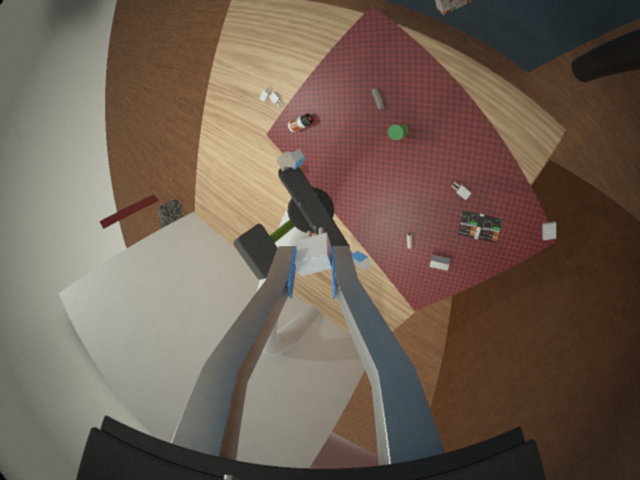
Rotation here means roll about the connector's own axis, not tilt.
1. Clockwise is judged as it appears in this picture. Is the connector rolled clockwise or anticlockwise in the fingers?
anticlockwise
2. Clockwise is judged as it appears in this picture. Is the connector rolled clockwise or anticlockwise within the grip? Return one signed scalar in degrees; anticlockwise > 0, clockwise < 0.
18
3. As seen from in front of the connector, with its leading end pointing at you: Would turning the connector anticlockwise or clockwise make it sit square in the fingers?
anticlockwise
